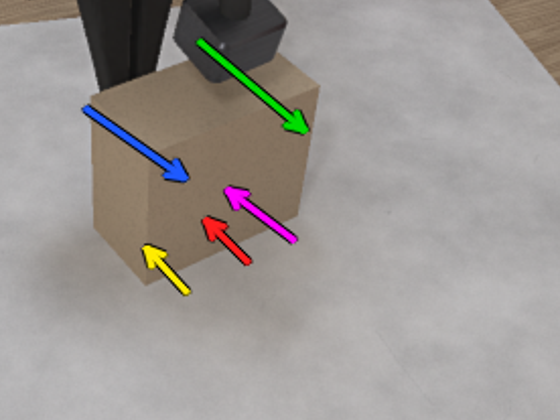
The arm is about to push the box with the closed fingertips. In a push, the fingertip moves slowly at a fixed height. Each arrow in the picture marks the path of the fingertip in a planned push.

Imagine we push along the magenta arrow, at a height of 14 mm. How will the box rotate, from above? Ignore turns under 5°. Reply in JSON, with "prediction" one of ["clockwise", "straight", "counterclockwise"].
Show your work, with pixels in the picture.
The push goes from (293, 239) to (228, 190).
In the picture, it goes mostly left.
The center of mass is at (201, 160). Projected to the push's height, it's at (197, 201).
The push's line passes above the center of mass.
Pushing left, above the center of mass, turns it counterclockwise.
Answer: {"prediction": "counterclockwise"}
